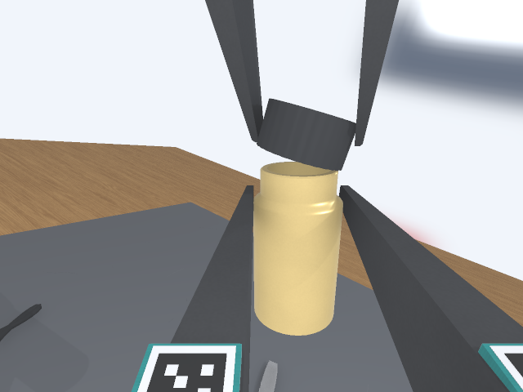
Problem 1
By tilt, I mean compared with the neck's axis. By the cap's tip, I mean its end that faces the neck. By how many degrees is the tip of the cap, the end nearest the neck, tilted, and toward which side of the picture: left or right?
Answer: 16° to the left

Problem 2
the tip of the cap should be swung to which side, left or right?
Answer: right

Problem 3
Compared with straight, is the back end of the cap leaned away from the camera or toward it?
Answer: Away from the camera
